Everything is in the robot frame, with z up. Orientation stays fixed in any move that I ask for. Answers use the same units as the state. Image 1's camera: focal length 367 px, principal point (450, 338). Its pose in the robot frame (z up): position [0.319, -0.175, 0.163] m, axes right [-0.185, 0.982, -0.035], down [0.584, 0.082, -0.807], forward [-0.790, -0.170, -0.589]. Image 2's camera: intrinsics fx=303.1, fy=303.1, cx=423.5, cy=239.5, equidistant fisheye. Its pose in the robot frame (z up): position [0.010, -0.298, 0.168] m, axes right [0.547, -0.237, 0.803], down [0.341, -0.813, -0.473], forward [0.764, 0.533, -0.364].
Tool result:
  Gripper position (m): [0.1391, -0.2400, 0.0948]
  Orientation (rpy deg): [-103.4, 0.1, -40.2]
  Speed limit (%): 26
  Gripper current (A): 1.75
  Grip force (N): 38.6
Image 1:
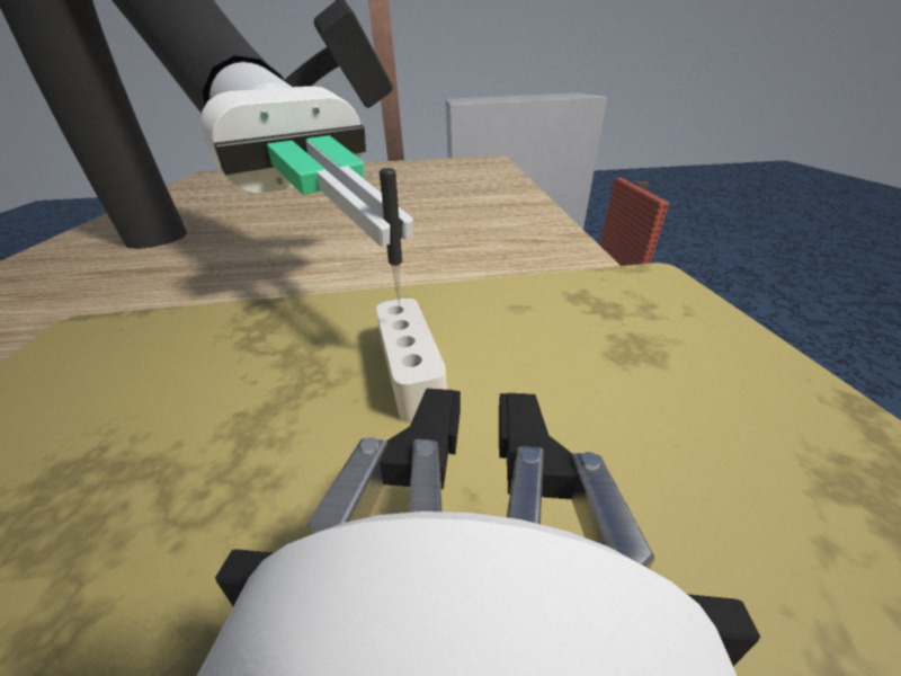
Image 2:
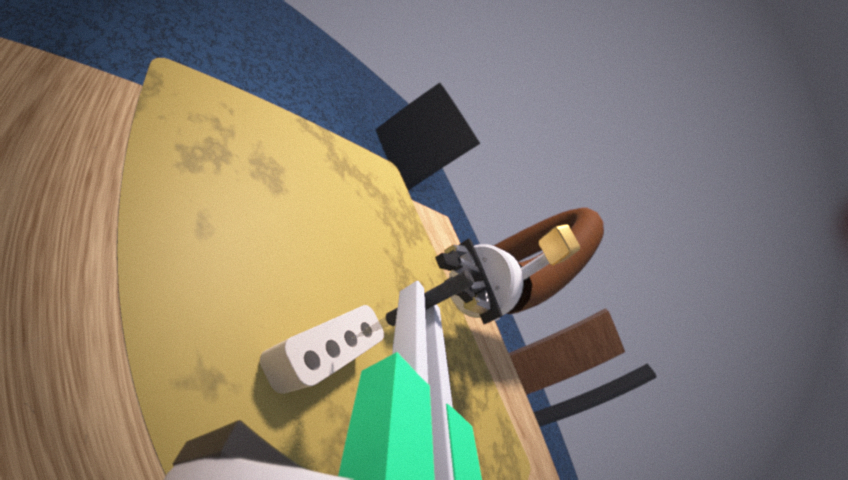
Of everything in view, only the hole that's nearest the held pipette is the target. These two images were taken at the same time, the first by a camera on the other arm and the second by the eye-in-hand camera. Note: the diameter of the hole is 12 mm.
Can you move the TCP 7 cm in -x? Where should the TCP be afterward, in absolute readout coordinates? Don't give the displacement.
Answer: [0.0691, -0.2400, 0.0948]
